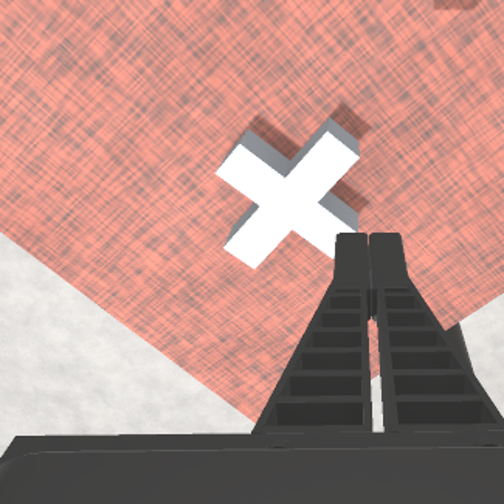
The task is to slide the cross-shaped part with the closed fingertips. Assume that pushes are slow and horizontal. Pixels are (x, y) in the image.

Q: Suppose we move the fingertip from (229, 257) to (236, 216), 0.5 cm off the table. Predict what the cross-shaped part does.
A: It slides, and turns clockwise by about 15° (seen from above).
